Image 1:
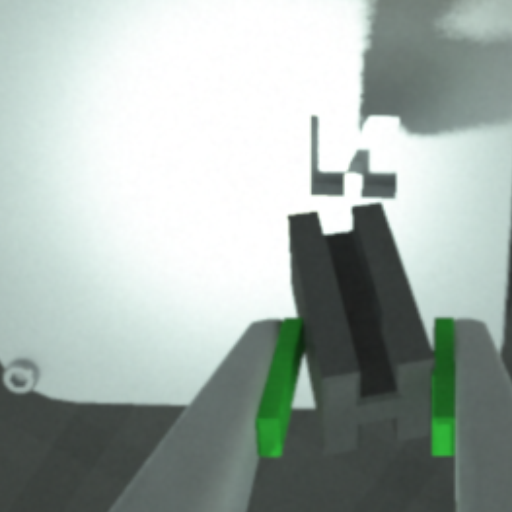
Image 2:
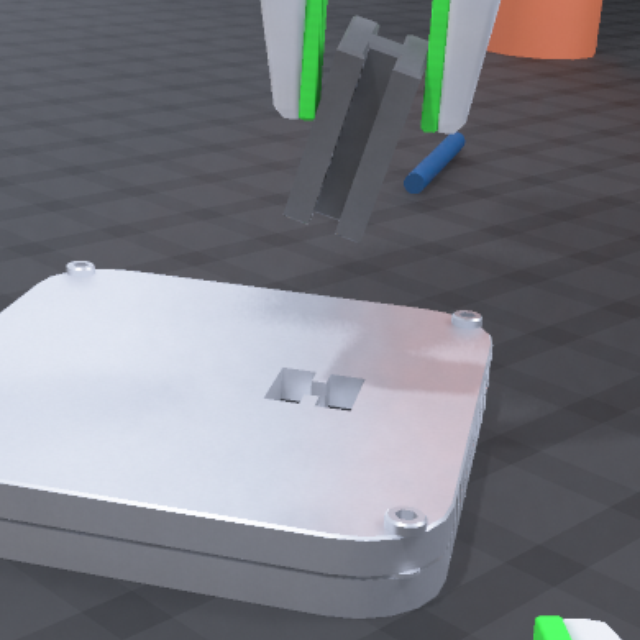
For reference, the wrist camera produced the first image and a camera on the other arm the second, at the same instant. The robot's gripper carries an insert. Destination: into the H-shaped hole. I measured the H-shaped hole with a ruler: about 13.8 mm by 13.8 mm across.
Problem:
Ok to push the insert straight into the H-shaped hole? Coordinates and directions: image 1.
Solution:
No. Tilt the insert's rear end 18° left and 11° towards the camera, pivoting on its tip. Turn it 2° clockwise, as seen from its rear end. Then push it straight in.
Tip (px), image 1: [334, 241]
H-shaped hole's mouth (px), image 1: [353, 157]
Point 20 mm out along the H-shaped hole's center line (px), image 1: [341, 209]
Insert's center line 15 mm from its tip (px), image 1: [356, 322]
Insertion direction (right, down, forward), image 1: [-0.03, -0.33, 0.94]
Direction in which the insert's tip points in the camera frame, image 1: [-0.28, -0.55, 0.79]
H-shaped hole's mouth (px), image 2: [315, 388]
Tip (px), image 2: [328, 211]
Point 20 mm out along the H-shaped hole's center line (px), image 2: [324, 268]
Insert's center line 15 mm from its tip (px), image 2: [358, 127]
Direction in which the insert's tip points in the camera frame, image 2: [-0.25, 0.75, 0.61]
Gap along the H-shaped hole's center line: 29.2 mm
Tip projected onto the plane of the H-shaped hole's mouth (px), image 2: [315, 389]
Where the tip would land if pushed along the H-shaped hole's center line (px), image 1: [353, 159]
